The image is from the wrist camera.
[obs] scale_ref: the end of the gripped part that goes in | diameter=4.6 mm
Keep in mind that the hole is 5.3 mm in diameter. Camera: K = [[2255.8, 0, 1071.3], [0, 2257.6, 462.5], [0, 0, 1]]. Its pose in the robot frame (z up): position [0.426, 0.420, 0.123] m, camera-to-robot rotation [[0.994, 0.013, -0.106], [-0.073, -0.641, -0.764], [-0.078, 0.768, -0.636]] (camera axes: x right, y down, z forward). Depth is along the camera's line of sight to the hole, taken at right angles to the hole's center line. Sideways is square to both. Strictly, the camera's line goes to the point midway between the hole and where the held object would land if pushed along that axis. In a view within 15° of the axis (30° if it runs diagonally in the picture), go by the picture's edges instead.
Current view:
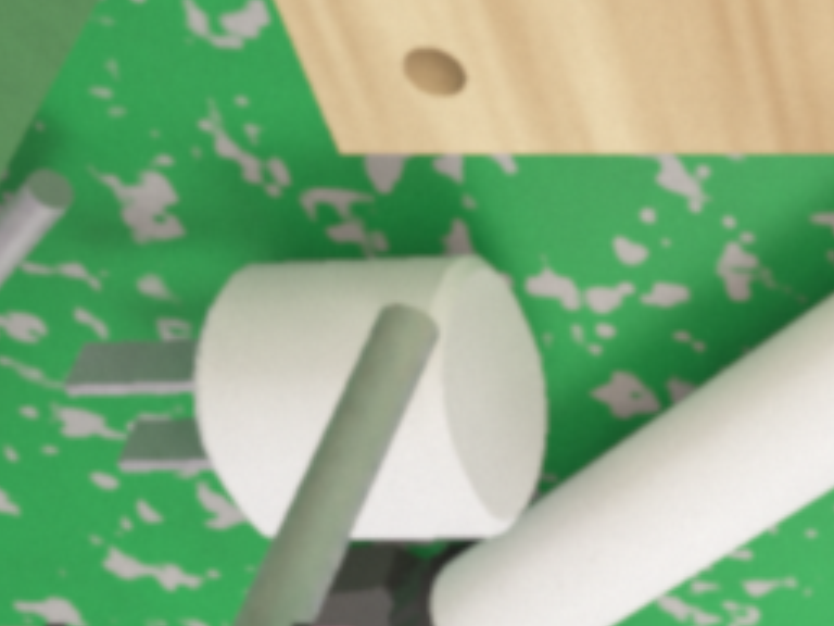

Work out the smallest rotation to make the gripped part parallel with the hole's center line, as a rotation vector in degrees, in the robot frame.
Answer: [-1, 5, 0]
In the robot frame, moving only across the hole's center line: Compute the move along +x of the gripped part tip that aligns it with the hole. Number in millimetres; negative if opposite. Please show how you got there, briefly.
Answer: Move right ≈ -4.8 mm, along [0.86, -0.51, 0.00]
Move to the far side ≈ 1.6 mm, along [-0.51, -0.86, 0.00]
x: -4.8 × 0.86 + 1.6 × -0.51 = -4.9 mm
Answer: -4.9
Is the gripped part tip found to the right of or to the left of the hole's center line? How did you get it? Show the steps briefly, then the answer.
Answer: Tip at x=409, y=325, hole at x=434, y=72
Gap along the axis ≈ 27.0 mm
Pushed straight in, it lands at x=497, y=81
Its miss has a component of 62.5 px right
Scale that way ≈ 12.95 px/mm
Offset = 62.5 / 12.95 = 4.8 mm
Answer: Right
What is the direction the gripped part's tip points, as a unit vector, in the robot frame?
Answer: [0.08, 0.02, -1.00]
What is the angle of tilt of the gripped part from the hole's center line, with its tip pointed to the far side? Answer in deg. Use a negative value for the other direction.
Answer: -4
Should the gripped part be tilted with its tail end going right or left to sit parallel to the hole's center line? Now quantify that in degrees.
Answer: Right, 3 degrees
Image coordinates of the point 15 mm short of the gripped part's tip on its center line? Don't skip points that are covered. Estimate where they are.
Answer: x=336, y=485
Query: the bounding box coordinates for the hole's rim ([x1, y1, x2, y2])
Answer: [401, 47, 466, 96]
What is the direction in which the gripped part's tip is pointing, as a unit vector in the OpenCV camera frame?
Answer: [0.16, -0.78, 0.61]
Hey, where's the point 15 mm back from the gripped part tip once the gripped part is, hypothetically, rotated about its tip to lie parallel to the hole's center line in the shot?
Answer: x=351, y=483
